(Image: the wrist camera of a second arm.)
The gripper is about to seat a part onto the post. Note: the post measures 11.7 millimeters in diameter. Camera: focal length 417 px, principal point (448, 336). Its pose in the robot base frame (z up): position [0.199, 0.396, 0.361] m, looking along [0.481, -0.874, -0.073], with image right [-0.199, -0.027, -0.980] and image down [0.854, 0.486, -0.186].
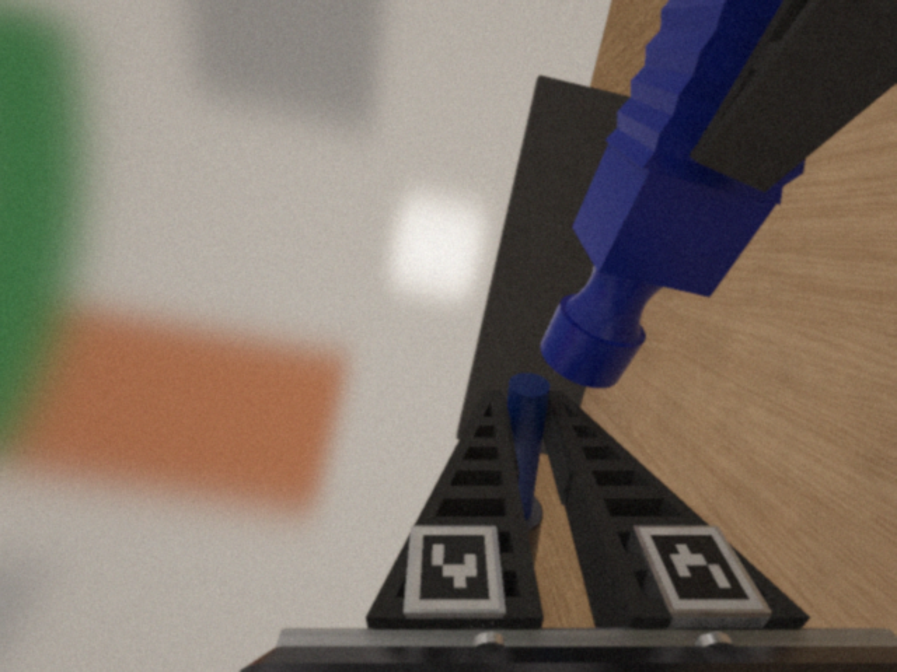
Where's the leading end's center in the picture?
(579, 359)
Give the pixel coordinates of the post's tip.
(529, 384)
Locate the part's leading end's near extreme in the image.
(577, 384)
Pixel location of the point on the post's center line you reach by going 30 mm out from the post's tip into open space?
(540, 286)
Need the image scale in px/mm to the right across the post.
3.6
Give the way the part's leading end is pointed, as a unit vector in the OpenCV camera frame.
[-0.23, 0.78, 0.58]
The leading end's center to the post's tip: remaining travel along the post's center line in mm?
8.8 mm
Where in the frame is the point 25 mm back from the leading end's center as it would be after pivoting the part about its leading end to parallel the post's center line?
(595, 273)
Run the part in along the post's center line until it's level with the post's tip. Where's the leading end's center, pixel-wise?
(574, 385)
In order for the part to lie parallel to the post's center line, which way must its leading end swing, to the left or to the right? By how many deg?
15° right
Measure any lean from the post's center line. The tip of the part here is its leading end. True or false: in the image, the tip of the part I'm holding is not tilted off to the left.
False
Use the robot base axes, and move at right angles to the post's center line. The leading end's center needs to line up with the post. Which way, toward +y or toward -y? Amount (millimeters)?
0.4 mm -y
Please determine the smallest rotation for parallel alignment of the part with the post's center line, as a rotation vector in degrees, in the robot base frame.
[1, 14, 7]
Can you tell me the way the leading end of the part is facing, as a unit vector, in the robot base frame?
[0.99, -0.13, 0.04]
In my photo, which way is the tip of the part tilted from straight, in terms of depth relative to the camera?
Away from the camera
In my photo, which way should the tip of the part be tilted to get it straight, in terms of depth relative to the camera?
Toward the camera
